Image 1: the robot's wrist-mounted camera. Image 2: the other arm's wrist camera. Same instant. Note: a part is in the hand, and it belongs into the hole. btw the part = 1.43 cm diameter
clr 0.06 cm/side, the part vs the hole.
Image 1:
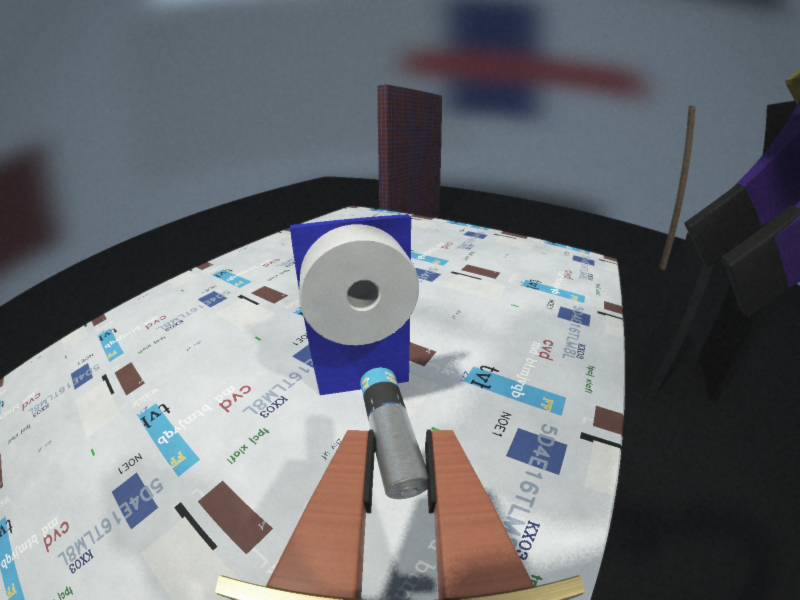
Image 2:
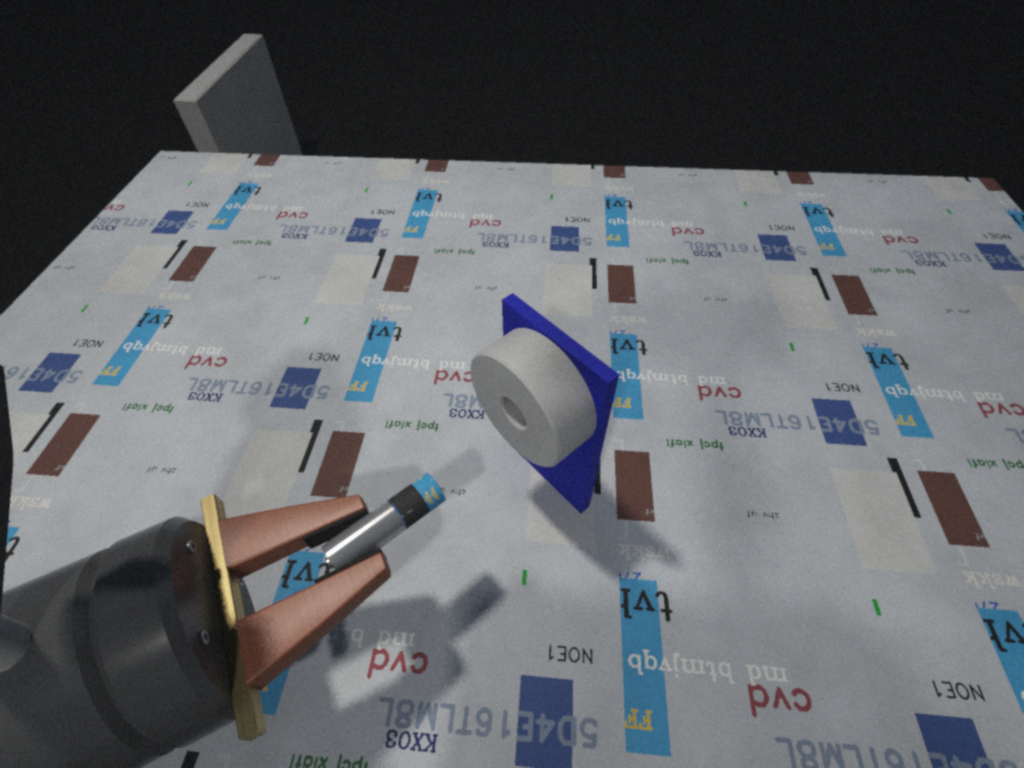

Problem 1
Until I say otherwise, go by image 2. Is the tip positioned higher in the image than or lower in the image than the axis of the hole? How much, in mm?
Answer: Lower, 5.9 mm

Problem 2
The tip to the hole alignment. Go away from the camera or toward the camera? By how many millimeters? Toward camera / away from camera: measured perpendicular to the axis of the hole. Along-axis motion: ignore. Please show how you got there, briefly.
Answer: Image 2: tip at [436, 486], hole at [513, 413]
Image 1: tip at [377, 380], hole at [363, 295]
Let g be the gap along the axis, d the offset away from image 2's camera, and s the offset downward in image 2
s ≈ 5.9 mm
In image 2 it looks 44.8 mm out along the axis: 0.93 g + 0.37 d - 0.01 s = 44.8
In image 1 it looks -4.7 mm across the axis (right is positive): -0.63 d + 0.78 s = -4.7
Solving: g = 42.4 mm, d = 14.8 mm
=> Toward, 14.8 mm

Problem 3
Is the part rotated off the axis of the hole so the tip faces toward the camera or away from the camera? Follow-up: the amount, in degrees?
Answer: 0°
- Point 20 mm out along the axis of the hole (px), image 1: [370, 317]
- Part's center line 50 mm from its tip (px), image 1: [408, 489]
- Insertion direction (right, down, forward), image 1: [-0.24, -0.48, 0.84]
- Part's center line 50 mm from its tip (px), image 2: [330, 562]
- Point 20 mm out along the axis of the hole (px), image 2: [477, 439]
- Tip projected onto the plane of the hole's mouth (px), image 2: [511, 431]
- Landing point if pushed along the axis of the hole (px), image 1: [362, 323]
